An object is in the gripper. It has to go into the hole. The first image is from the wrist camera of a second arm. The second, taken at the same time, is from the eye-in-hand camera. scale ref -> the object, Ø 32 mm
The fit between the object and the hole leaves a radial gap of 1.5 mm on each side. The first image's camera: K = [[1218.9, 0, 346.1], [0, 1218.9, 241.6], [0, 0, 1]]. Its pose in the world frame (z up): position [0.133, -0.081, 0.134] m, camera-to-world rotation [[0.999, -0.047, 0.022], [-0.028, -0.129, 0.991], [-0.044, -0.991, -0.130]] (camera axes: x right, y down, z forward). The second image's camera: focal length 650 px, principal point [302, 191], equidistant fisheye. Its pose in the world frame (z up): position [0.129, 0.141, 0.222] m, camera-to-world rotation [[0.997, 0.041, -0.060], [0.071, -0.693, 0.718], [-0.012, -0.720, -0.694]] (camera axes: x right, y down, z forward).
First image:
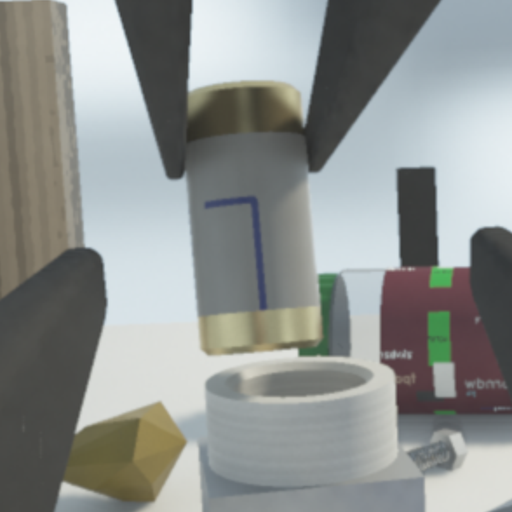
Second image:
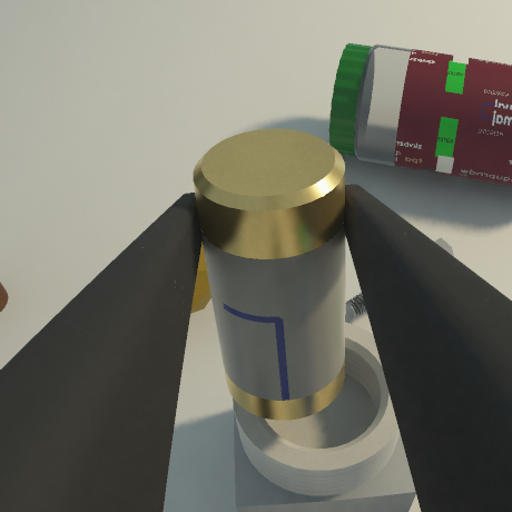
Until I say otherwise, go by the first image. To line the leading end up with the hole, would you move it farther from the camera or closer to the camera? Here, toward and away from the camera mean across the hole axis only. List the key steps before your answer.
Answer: The first image: leading end at [262, 351], hole at [299, 378]
The second image: leading end at [285, 378], hole at [320, 389]
Let g be the gap along the axis, d the offset away from the first image's camera, and s the offset to the right in the first image
s ≈ -9.4 mm
In the first image it looks 7.5 mm out along the axis: 0.97 g + 0.24 d = 7.5
In the second image it looks 2.9 mm out along the axis: 0.48 g + 0.88 d = 2.9
Solving: g = 8.0 mm, d = -1.1 mm
Answer: Farther

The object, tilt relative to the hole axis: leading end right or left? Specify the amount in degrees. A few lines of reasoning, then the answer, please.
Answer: Leading end at [262, 351]
50 mm back along its center line: [246, 160]
If it were straight, that would be at [251, 158]
The difference has a component of 6.4 px left
At about 3.89 px/mm, that's 6.4 / 3.89 = 1.6 mm
Its top leans asin(1.6 / 50) = 2° that way, so its leading end points right
Answer: 2° right

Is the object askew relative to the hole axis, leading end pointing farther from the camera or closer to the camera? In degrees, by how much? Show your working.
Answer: If it were straight, the object would be seen about 78° from end-on
It's seen about 89° from end-on
Its top leans 89 - 78 = 11° farther from the camera, so its leading end points closer to the camera
Answer: 11° closer
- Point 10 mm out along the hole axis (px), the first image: [297, 340]
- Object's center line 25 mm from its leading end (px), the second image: [280, 312]
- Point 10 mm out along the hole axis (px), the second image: [320, 372]
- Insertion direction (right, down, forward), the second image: [0.01, 0.72, 0.69]
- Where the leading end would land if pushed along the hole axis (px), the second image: [286, 392]
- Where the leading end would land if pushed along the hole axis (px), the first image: [263, 381]
